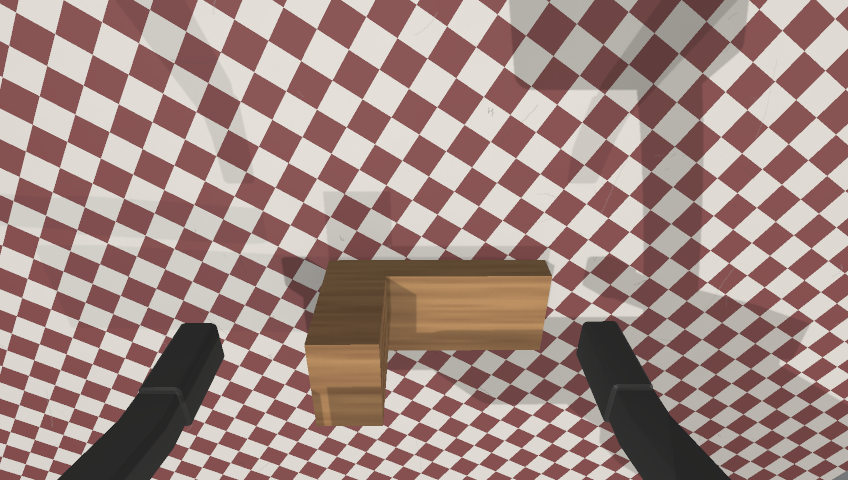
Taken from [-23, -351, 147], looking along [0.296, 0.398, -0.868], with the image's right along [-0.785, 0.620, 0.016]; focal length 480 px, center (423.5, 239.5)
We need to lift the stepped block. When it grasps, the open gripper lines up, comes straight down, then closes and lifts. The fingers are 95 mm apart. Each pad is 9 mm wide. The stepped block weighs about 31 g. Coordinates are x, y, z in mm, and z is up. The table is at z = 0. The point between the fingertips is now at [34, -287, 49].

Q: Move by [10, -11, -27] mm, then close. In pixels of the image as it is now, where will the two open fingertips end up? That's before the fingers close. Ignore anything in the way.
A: [201, 275] and [506, 274]

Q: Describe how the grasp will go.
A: The fingers miss it, and close on air.

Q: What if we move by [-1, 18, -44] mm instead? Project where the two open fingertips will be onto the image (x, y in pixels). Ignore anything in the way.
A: [306, 284] and [570, 283]

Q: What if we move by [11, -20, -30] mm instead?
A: [181, 255] and [488, 254]

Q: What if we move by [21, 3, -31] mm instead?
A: [218, 313] and [501, 312]

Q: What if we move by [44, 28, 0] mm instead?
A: [199, 460] and [500, 457]
